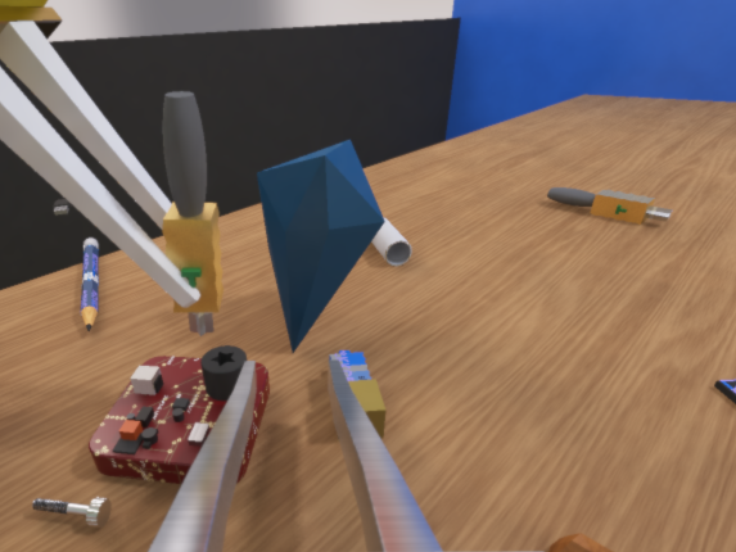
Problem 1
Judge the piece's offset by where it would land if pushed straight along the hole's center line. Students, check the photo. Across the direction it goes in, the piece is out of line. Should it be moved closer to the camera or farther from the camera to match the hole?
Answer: Closer
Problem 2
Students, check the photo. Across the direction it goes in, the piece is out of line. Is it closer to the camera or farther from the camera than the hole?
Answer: Farther
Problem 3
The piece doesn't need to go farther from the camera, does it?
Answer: No, it doesn't.
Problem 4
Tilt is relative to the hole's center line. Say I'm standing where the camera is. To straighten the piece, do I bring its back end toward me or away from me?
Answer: Away
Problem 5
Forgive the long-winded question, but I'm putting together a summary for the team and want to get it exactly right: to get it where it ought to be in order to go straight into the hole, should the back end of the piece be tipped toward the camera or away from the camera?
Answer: Away
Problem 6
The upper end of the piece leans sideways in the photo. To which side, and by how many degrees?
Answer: Right, 3°
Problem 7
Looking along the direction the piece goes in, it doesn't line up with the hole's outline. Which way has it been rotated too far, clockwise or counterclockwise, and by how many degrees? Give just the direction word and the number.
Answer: counterclockwise 10
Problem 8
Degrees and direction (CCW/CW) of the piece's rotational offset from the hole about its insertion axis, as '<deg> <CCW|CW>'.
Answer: 10 CCW
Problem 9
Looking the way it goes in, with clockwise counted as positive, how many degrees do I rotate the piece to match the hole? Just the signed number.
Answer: +10
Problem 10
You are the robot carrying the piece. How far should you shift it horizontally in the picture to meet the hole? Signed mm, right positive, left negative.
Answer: +6.8 mm
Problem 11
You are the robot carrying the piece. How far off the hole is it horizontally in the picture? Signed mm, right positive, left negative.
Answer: -6.8 mm
